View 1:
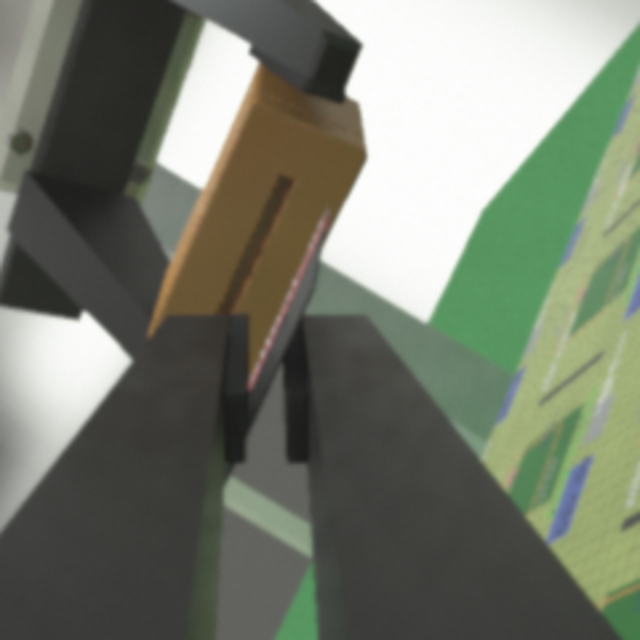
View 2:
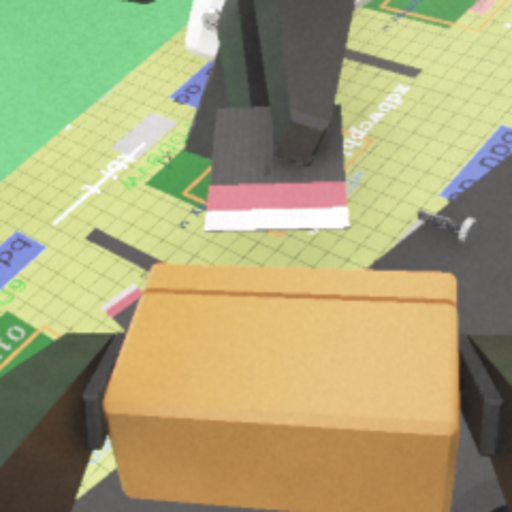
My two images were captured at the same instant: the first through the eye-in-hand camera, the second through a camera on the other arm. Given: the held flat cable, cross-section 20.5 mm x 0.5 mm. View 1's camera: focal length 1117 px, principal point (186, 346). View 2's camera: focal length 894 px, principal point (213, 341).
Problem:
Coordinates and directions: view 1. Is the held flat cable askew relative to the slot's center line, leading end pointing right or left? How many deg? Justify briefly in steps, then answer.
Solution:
Leading end at (289, 296)
30 mm back along its center line: (262, 399)
If it were straight, that would be at (283, 447)
The difference has a component of 24.9 px left
At about 12.43 px/mm, that's 24.9 / 12.43 = 2.0 mm
Its rear end leans asin(2.0 / 30) = 4° that way, so its leading end points right
So: 4 deg right
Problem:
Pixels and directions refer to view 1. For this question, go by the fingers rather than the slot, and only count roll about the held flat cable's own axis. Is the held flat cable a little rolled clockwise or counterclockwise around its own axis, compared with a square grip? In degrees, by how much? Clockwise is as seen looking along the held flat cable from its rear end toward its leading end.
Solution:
23 deg clockwise
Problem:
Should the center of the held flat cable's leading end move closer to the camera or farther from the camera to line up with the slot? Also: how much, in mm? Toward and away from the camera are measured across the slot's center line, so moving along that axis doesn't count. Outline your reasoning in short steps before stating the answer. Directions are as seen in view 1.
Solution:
View 1: leading end at (289, 296), slot at (252, 255)
View 2: leading end at (276, 229), slot at (300, 316)
Let g be the gap along the axis, d the offset away from view 1's camera, and s the offset to the right in view 1
s ≈ 4.7 mm
In view 1 it looks 3.8 mm out along the axis: 0.38 g + 0.92 d - 0.04 s = 3.8
In view 2 it looks 11.8 mm out along the axis: 0.66 g - 0.13 d - 0.74 s = 11.8
Solving: g = 22.2 mm, d = -4.8 mm
So: 4.8 mm farther
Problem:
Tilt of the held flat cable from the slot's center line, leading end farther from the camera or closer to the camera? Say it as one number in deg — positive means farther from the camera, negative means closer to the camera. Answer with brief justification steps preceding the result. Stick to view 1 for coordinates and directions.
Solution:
If it were straight, the held flat cable would be seen about 24° from end-on
It's seen about 17° from end-on
Its rear end leans 24 - 17 = 7° closer to the camera, so its leading end points farther from the camera
So: 7
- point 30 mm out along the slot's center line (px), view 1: (238, 367)
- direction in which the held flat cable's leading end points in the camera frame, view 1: [0.16, -0.32, 0.93]
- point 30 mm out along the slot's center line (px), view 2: (323, 182)
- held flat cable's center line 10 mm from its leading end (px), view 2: (277, 185)
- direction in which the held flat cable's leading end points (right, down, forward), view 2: [-0.06, 0.75, -0.66]
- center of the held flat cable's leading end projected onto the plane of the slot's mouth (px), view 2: (253, 331)
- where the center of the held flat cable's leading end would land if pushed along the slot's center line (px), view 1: (292, 222)
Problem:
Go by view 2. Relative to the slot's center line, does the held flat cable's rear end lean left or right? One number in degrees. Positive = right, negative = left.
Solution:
-7
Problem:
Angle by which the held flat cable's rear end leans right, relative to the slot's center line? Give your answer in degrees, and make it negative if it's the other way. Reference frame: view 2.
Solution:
-7
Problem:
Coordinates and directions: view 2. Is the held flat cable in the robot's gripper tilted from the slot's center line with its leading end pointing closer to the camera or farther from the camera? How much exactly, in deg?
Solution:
5 deg farther
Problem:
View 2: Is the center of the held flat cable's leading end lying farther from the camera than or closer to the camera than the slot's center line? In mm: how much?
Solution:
3.9 mm farther
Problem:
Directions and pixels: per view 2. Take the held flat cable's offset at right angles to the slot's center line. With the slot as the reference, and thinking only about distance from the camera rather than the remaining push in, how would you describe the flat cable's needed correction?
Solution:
Closer to the camera
